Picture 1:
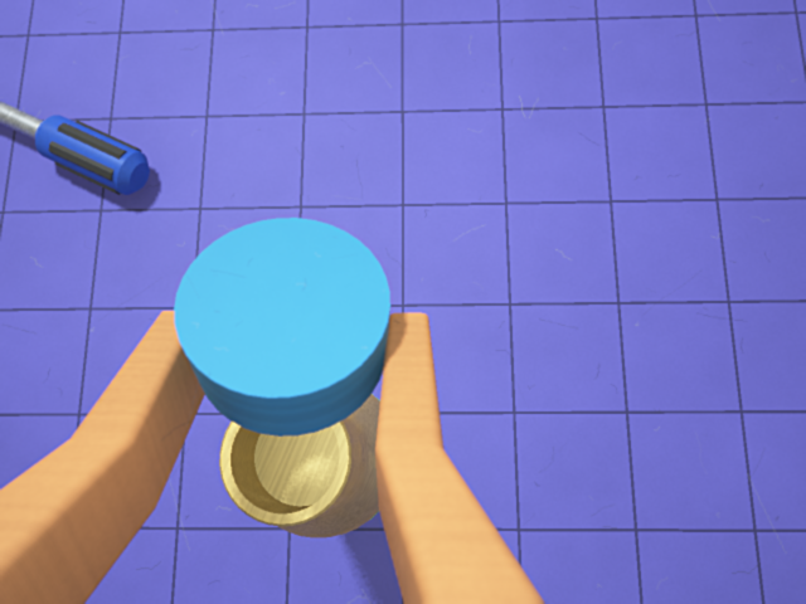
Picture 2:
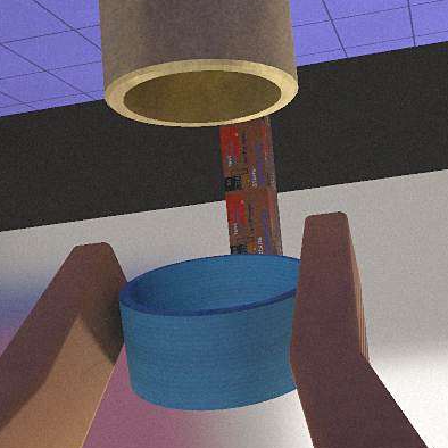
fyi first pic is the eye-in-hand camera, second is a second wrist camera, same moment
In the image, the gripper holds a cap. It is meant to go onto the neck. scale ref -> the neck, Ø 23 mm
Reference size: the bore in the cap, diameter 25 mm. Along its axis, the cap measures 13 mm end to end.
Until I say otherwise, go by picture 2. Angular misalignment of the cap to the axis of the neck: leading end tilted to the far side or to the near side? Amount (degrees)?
Near side, 21°

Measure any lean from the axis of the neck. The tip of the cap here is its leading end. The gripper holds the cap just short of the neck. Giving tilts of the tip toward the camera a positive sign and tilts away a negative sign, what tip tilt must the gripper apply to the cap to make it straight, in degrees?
-21°

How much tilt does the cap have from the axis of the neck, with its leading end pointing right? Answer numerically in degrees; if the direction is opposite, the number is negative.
-1

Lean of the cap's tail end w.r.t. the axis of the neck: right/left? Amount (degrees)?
Right, 1°

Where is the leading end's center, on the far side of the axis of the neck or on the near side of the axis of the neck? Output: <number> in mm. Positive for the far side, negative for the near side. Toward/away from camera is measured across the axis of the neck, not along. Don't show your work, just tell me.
16.5
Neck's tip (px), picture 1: (284, 456)
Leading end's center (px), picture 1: (292, 347)
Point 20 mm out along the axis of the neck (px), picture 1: (253, 457)
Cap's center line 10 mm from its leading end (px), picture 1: (285, 311)
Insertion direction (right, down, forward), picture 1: [0.04, 0.22, 0.97]
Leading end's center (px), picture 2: (220, 279)
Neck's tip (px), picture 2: (204, 99)
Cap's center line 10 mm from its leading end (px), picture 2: (227, 346)
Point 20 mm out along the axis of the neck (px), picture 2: (217, 263)
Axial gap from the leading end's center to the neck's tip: 20.6 mm
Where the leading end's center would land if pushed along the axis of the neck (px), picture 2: (208, 137)
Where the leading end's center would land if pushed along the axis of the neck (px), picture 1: (317, 365)

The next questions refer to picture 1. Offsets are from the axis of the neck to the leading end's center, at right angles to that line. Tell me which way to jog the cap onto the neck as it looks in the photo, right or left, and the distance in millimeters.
Left, 5.2 millimeters
